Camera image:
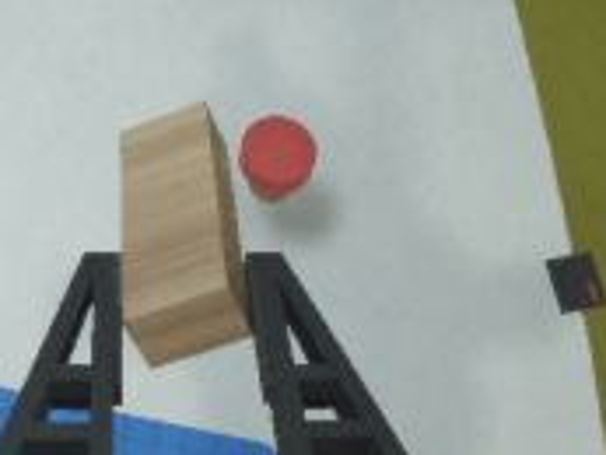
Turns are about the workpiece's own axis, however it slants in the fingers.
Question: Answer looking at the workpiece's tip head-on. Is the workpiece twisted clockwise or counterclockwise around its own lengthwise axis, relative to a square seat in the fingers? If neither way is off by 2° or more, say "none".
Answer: clockwise

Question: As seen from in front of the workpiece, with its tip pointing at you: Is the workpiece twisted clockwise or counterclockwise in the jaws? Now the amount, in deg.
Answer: clockwise, 25°

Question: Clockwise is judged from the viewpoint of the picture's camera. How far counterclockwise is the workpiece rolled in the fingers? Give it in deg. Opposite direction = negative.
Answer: 25
